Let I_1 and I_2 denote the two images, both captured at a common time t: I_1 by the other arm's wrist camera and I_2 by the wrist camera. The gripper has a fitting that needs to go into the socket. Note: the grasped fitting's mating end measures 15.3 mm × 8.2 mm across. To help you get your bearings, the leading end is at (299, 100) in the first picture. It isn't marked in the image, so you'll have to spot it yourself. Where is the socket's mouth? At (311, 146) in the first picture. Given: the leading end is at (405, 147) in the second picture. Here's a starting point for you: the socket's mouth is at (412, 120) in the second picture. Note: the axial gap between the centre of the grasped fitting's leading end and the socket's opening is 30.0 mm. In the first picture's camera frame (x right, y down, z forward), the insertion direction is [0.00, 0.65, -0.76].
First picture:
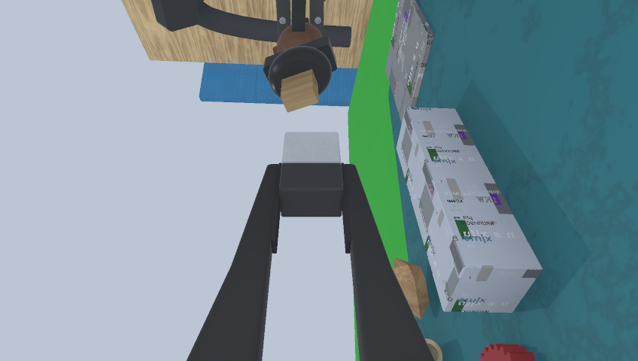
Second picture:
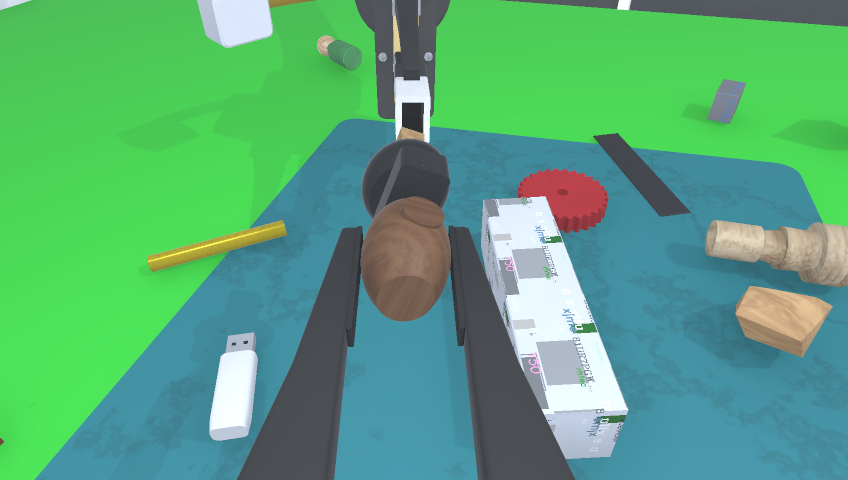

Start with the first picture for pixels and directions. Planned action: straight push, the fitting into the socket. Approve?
Not yet. Roll the fitting 20° anticlockwise, as seen from its tail end. Shift the fitting 5 mm to the right and 4 mm further from the camera. Then guide it straight in.
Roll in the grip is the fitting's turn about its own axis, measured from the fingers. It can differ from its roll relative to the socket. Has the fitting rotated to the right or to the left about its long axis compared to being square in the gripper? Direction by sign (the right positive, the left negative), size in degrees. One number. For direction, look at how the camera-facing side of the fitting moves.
-20
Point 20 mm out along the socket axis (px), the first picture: (311, 119)
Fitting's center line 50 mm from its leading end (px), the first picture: (300, 52)
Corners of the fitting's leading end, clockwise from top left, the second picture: (401, 126), (423, 133), (408, 168), (388, 161)
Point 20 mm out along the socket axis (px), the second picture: (414, 146)
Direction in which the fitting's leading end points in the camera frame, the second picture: [-0.02, -0.63, 0.77]
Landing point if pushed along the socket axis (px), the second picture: (403, 108)
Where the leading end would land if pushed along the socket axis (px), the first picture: (297, 138)
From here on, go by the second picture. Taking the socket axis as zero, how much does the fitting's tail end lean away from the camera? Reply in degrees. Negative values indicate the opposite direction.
-1
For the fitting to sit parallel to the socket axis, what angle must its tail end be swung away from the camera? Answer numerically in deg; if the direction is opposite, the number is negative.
1
